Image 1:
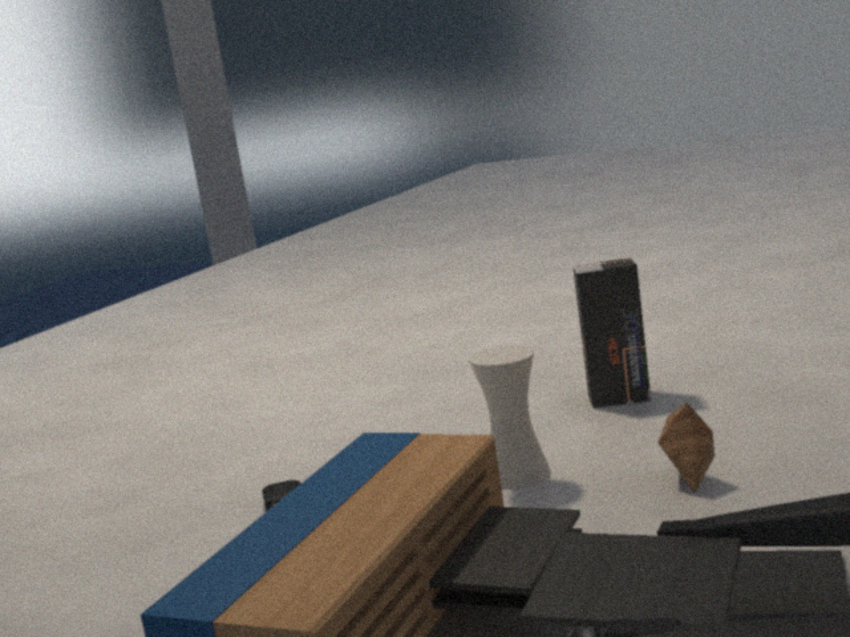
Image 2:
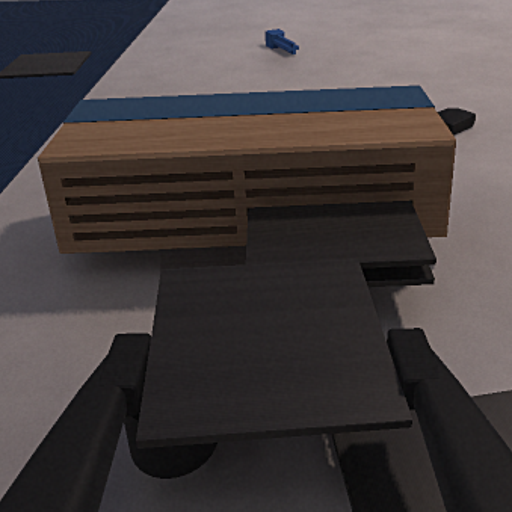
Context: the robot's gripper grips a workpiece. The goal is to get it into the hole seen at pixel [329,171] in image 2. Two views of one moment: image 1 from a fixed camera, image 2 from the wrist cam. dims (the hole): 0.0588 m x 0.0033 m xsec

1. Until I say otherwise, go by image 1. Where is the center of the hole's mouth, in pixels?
[456, 505]

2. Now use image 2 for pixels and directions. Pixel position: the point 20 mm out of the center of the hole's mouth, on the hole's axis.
[336, 200]

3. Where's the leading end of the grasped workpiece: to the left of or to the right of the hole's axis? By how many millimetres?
left, 24.6 mm

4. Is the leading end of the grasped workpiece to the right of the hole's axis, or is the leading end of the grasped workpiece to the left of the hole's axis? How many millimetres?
left, 24.6 mm

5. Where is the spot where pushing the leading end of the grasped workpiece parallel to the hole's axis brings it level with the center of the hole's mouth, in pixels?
[261, 201]

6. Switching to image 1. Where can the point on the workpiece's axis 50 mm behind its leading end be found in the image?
[708, 581]

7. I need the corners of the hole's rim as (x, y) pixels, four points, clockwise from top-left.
[485, 467], [486, 476], [423, 548], [421, 539]

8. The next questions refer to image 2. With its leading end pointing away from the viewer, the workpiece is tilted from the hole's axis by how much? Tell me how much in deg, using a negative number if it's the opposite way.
-1

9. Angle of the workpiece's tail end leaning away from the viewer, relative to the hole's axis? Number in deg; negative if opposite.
1

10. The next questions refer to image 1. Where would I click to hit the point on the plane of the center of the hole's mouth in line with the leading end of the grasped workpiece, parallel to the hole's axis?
[433, 566]

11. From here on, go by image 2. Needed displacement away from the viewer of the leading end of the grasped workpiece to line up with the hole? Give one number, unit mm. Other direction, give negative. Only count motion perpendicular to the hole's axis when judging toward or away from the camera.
-9.4

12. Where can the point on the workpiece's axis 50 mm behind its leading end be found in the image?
[274, 406]

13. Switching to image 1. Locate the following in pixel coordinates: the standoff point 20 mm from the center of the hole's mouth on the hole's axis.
[511, 507]

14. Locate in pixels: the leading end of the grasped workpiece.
[544, 574]

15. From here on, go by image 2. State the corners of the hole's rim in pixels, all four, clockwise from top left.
[244, 170], [415, 163], [414, 171], [244, 179]

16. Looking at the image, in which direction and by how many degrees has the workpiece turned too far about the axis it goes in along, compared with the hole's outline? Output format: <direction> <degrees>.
clockwise 2

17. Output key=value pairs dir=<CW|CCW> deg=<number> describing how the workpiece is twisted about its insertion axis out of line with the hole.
dir=CW deg=2

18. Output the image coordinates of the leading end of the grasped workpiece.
[261, 266]

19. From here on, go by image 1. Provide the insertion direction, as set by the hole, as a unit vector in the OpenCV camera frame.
[-0.91, 0.04, 0.42]

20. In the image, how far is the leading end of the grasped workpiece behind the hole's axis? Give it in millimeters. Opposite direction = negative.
-16.5

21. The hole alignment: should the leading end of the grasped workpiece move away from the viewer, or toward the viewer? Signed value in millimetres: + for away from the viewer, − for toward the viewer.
16.5

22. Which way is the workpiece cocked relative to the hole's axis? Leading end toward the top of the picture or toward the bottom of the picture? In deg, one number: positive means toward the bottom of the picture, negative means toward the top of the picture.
1
